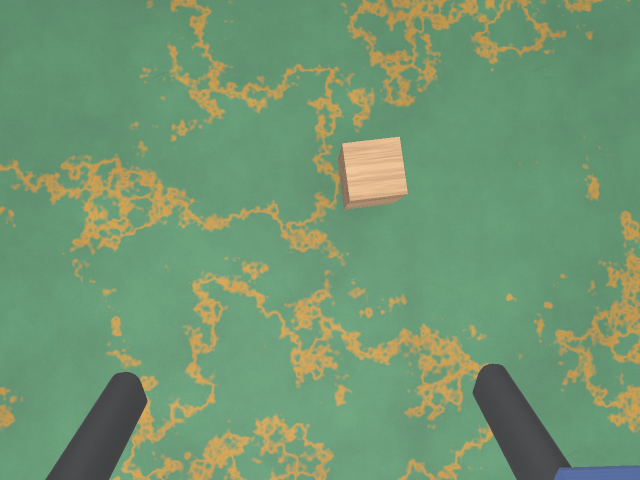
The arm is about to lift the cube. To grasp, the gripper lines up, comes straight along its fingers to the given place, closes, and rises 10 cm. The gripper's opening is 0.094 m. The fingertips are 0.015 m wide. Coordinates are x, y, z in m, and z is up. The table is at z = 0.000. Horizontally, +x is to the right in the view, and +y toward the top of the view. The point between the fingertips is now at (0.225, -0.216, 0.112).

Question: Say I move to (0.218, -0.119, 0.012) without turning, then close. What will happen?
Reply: A finger hits the cube on the way in.
